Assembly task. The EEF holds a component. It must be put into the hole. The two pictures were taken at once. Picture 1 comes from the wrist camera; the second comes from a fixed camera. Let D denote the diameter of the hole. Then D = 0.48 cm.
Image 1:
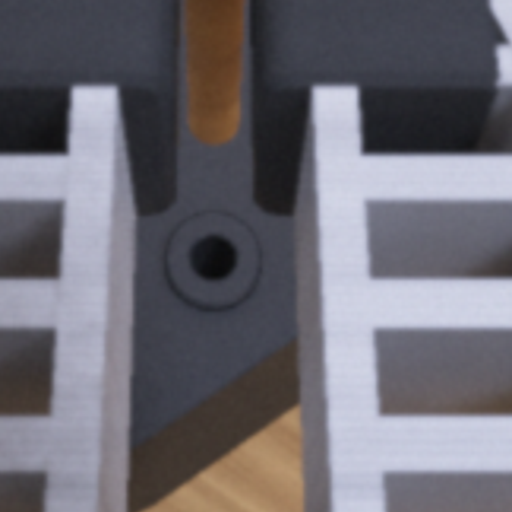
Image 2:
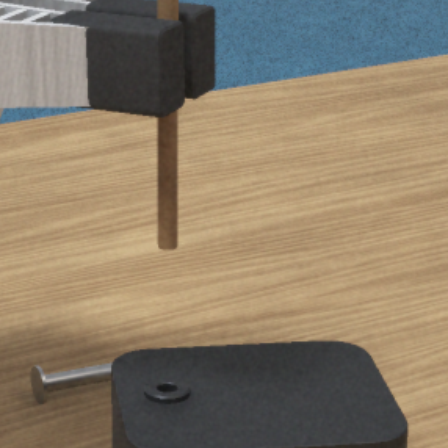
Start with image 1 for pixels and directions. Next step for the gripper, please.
It's lined up and straight, so push it straight in.
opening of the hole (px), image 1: (213, 256)
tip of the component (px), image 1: (213, 121)
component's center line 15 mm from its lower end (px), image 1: (214, 36)
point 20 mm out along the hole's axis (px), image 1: (213, 183)
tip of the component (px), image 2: (167, 246)
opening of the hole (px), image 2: (167, 387)
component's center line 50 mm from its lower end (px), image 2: (168, 15)
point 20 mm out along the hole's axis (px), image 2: (167, 304)
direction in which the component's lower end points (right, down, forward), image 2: [-0.02, 0.90, 0.44]
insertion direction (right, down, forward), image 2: [-0.02, 0.90, 0.43]
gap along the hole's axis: 34 mm
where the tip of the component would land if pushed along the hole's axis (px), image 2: (167, 387)
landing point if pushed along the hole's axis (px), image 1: (214, 256)

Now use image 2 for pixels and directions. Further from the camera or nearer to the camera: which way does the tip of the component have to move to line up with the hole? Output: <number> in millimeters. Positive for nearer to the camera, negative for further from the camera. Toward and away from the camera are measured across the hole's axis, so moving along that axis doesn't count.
0
